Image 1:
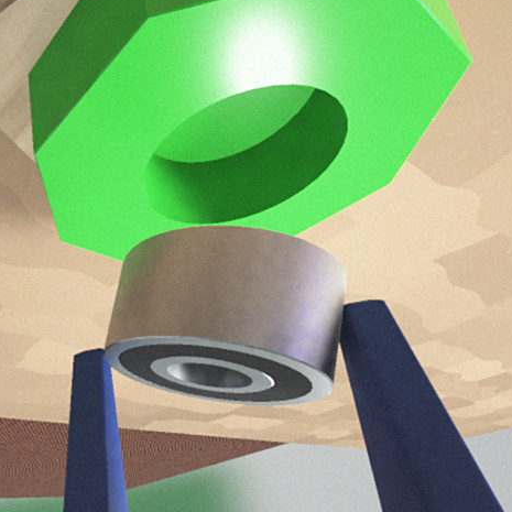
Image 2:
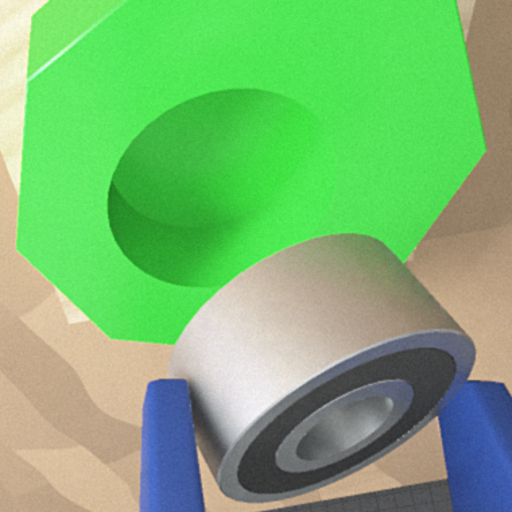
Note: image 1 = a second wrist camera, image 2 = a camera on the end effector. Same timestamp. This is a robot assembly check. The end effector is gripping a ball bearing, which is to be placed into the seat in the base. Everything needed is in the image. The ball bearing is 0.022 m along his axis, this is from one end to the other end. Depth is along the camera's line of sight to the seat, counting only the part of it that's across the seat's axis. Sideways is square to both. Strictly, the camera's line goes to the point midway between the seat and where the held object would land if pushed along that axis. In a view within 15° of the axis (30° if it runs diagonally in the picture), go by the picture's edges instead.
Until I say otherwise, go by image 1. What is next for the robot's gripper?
Swing the ball bearing's rear end 18 deg right, pivoting on its leading end. Shift the ball bearing 0.008 m right and 0.006 m to the far side. Then push it straight in.

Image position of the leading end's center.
x=225, y=281

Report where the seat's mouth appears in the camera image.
x=239, y=166

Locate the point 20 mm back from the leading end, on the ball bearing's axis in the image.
x=210, y=367

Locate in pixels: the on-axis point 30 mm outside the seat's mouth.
x=263, y=275

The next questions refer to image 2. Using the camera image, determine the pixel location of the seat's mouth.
x=219, y=203

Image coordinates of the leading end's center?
x=280, y=337

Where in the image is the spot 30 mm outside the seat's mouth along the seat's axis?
x=240, y=308

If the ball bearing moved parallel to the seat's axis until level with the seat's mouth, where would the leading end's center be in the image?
x=253, y=225

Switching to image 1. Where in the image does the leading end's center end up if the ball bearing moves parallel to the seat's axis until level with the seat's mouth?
x=202, y=162

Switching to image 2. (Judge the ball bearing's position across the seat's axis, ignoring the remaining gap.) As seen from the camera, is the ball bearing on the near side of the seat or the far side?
far

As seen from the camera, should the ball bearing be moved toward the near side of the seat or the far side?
near
